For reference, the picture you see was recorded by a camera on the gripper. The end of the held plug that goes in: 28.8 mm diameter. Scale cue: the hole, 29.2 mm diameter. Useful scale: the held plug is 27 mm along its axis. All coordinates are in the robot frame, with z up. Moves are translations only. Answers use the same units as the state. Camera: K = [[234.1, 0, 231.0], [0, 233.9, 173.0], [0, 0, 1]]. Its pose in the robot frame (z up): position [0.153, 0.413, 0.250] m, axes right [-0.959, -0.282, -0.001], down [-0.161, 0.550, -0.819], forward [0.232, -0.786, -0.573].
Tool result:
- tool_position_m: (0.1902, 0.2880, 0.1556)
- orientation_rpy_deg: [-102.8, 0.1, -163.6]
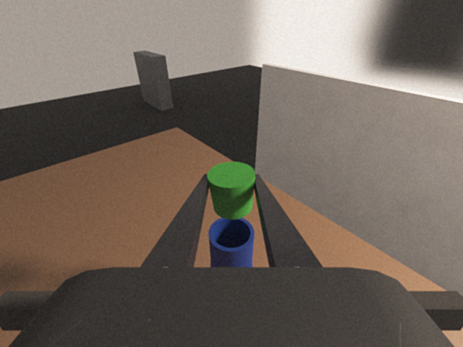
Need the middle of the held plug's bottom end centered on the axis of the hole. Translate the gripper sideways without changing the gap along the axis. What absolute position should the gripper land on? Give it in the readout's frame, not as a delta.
(0.1910, 0.2885, 0.1556)
